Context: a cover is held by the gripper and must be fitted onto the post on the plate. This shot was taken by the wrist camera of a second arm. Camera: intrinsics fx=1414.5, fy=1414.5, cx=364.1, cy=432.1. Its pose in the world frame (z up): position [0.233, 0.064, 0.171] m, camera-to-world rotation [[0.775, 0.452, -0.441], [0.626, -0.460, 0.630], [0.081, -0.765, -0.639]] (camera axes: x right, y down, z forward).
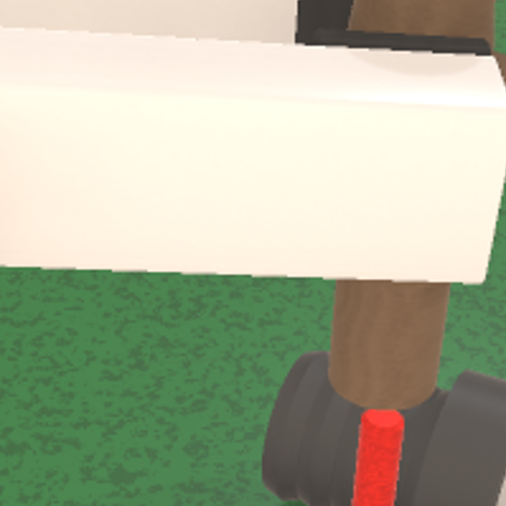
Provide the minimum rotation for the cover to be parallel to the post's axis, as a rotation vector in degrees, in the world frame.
[0, 0, 0]
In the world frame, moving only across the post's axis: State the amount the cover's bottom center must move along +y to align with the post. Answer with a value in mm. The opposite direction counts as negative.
3
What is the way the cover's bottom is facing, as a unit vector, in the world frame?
[0.00, 0.00, -1.00]
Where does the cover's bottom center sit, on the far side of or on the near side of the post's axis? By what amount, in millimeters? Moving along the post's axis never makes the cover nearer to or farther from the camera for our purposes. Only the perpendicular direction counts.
near side, 3 mm
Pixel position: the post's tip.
[383, 416]
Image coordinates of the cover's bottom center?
[382, 378]
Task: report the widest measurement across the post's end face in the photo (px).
33 px
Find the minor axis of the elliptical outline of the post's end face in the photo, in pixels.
21 px
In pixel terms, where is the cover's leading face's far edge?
[386, 346]
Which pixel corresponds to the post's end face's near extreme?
[382, 427]
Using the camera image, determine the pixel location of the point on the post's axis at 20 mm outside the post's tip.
[398, 288]
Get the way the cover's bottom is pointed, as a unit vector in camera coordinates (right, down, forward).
[-0.08, 0.76, 0.64]
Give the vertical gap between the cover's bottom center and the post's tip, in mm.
9 mm
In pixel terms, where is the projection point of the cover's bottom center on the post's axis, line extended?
[389, 363]
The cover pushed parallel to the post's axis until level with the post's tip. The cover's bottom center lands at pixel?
[376, 431]
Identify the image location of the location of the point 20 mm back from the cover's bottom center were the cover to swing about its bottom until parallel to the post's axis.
[397, 240]
